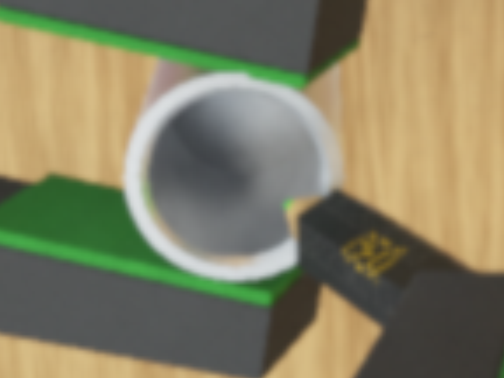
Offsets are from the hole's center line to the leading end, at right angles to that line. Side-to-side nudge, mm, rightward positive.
-5.6 mm
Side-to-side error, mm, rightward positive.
5.6 mm
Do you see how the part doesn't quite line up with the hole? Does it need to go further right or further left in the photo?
It needs to go further left.
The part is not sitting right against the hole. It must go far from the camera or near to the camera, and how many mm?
Near to the camera, by 2.2 mm.
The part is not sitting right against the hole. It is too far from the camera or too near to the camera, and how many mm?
Too far from the camera, by 2.2 mm.
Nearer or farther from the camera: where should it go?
nearer
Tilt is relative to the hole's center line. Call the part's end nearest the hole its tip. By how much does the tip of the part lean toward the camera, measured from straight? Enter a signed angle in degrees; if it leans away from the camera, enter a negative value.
-3°
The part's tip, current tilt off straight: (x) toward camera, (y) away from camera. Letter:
y
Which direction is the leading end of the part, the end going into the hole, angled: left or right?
left
